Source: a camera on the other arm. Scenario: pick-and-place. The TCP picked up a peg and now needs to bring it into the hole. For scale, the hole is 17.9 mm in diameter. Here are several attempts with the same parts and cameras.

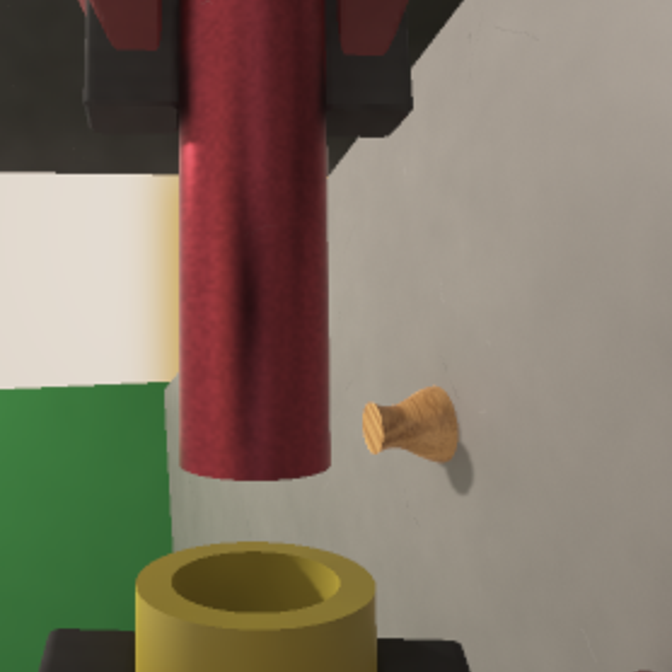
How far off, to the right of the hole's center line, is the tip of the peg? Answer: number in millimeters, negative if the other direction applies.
0.0

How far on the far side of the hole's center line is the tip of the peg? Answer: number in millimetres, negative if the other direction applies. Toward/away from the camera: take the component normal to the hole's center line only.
0.0

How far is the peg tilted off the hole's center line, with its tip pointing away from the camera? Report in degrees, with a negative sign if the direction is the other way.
0

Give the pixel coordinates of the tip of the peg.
(254, 462)

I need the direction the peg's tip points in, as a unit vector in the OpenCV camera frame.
[0.00, 1.00, -0.07]

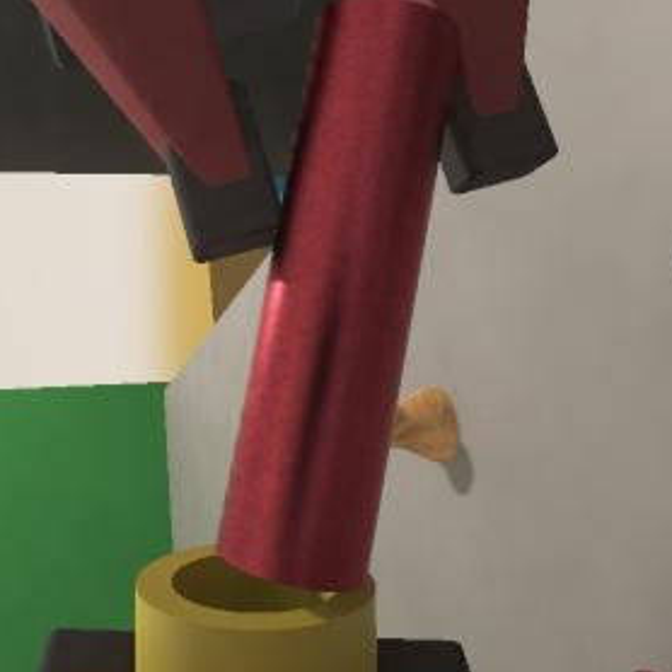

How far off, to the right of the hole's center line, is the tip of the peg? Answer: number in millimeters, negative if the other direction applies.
+3.7

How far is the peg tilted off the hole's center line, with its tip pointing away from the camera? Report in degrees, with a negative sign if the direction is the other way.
-3

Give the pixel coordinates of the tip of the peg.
(290, 562)

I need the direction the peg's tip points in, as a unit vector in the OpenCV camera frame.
[-0.20, 0.97, -0.11]

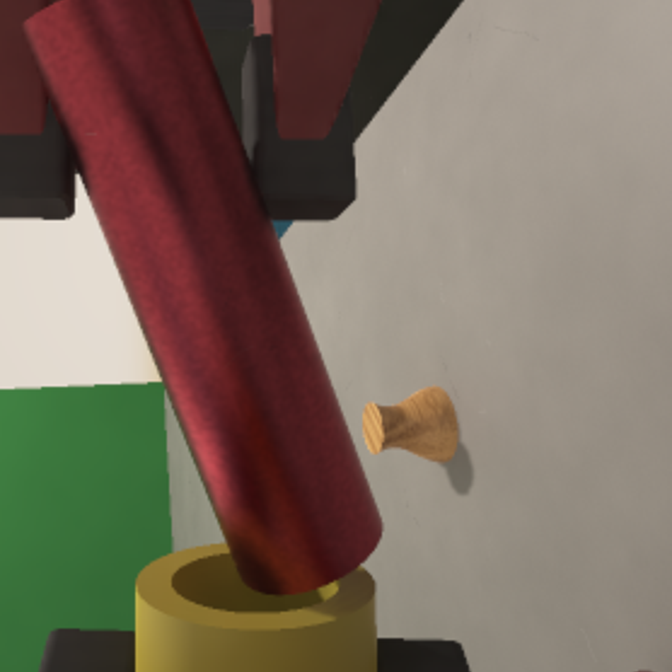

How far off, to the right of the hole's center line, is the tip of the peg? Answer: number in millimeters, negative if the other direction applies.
+5.8

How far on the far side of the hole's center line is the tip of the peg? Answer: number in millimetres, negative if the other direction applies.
+0.6

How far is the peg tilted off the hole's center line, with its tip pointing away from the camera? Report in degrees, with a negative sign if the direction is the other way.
+14

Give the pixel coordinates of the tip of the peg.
(309, 543)

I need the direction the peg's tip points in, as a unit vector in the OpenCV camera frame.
[0.35, 0.93, 0.13]

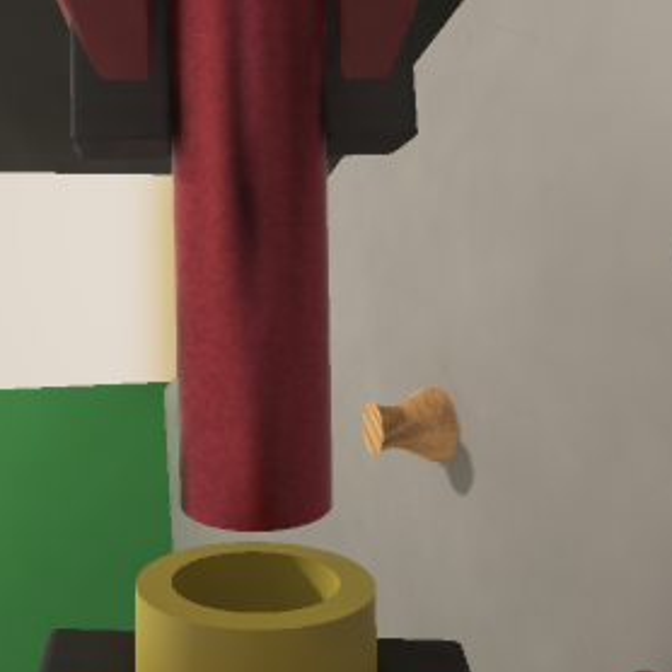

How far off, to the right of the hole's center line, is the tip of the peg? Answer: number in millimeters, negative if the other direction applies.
+0.2

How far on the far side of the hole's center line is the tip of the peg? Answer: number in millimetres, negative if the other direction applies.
+0.1

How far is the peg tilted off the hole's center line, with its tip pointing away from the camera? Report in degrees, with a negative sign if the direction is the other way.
+6

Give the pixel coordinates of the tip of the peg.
(256, 500)

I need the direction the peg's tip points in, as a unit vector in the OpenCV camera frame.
[0.02, 1.00, 0.03]

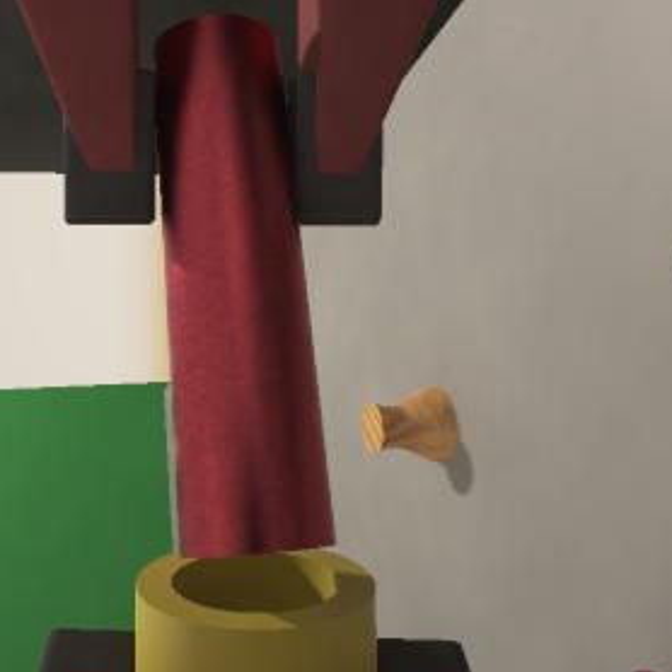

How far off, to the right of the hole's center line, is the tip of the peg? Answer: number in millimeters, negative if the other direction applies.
+0.3

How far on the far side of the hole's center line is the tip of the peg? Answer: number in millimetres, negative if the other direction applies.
-2.2

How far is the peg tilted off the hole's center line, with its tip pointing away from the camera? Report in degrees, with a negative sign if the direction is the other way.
-15

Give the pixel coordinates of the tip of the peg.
(258, 550)

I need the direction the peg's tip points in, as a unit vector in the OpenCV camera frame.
[0.08, 0.94, -0.33]

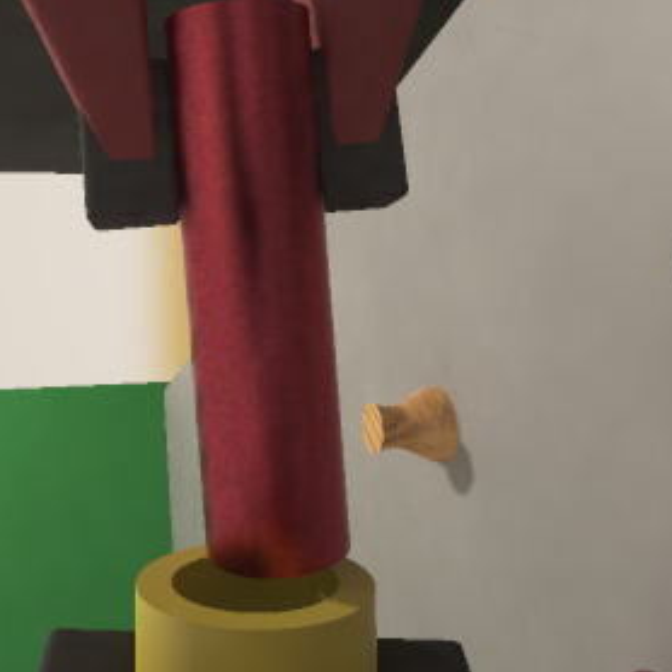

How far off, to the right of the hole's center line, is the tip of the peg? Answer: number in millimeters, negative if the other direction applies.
+2.6

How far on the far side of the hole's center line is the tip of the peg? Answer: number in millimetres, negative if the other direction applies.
+5.9

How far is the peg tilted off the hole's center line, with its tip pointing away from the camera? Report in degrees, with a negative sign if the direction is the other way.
+5

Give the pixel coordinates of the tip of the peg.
(278, 546)

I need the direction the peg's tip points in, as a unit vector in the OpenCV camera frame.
[0.08, 1.00, 0.01]

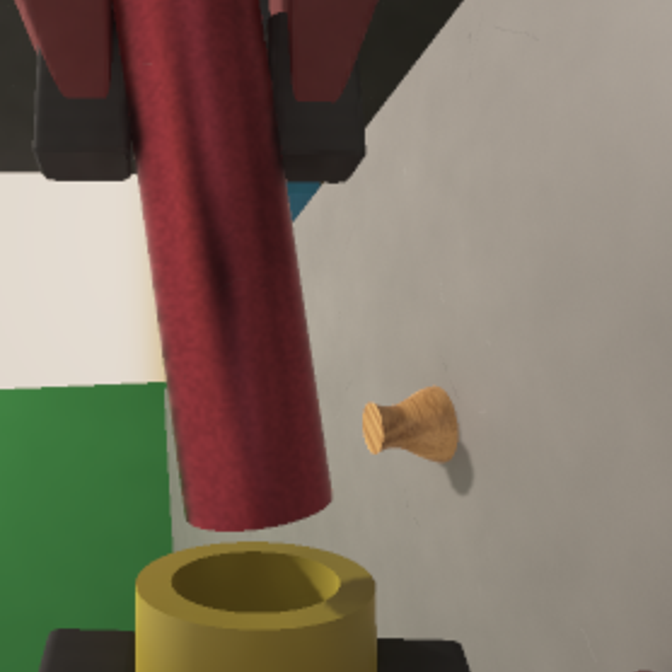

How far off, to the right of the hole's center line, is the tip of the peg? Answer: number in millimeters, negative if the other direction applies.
+0.4

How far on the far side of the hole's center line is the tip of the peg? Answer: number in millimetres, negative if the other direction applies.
+2.1

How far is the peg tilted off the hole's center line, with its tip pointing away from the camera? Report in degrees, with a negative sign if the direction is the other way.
+2

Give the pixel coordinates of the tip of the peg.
(258, 504)

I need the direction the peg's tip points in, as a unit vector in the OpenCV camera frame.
[0.14, 0.99, -0.05]

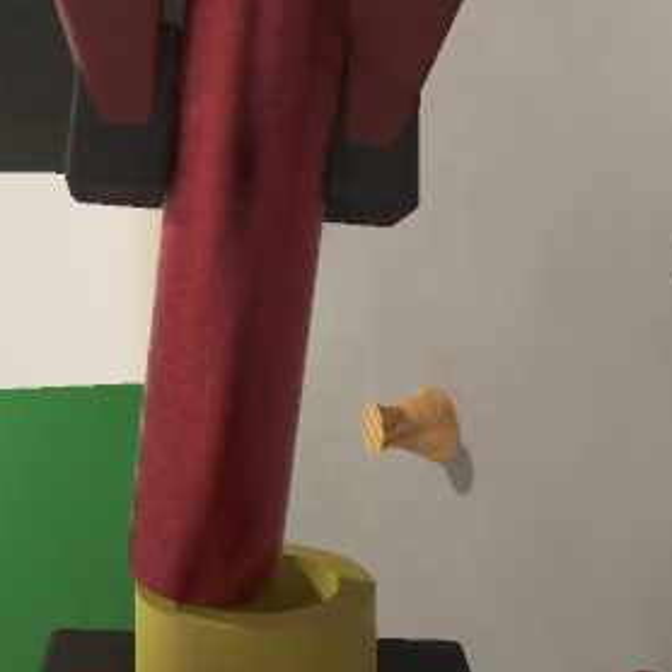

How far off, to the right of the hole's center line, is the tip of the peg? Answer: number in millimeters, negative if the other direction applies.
-5.5

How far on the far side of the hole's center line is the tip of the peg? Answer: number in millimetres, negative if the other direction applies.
-0.5

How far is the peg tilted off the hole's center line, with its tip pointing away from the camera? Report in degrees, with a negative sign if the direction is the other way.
+9

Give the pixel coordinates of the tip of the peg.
(203, 564)

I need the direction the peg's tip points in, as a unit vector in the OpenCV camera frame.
[-0.11, 0.99, 0.08]
